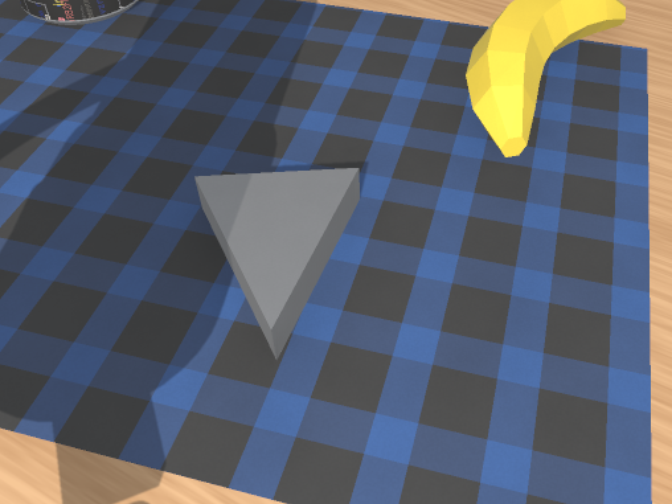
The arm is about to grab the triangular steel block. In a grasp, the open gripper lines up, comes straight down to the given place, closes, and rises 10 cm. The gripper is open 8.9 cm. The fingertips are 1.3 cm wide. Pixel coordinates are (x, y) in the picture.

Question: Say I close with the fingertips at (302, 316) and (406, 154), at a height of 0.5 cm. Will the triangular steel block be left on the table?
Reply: Yes
